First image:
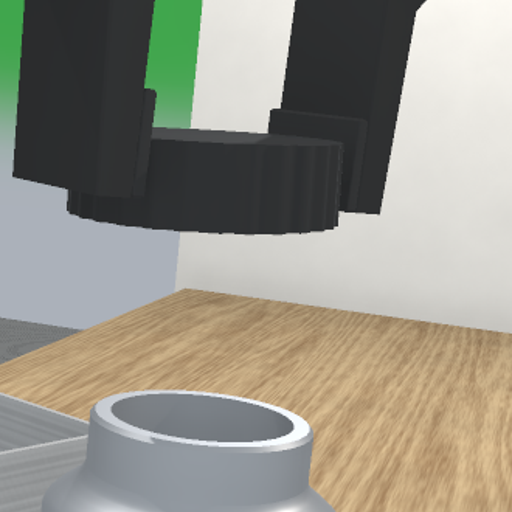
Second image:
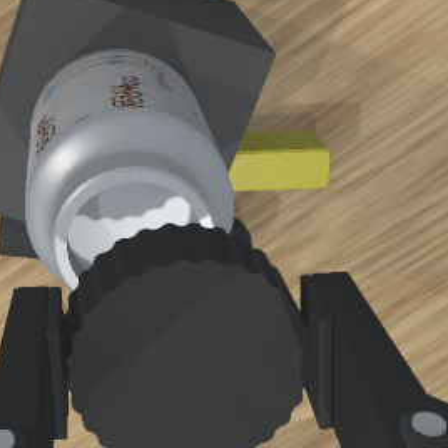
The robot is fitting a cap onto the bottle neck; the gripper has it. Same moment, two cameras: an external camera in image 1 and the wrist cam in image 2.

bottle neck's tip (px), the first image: [202, 416]
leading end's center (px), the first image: [202, 216]
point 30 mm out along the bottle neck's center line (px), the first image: [219, 251]
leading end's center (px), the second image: [177, 326]
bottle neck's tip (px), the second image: [135, 244]
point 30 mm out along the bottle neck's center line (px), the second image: [146, 314]
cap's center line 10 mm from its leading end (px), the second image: [186, 356]
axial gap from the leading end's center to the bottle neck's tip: 36 mm
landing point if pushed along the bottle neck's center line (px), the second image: [158, 239]
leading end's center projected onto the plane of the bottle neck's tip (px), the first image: [182, 420]
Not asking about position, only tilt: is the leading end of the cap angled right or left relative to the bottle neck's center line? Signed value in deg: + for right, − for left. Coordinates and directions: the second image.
-2
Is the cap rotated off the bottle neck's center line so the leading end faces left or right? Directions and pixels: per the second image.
left
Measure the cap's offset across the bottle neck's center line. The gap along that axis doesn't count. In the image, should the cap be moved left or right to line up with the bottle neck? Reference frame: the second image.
Left
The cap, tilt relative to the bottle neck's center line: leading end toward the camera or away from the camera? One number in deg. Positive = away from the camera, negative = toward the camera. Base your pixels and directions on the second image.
-1
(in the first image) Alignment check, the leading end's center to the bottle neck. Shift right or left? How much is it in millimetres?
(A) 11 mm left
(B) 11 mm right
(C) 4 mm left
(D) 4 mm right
D
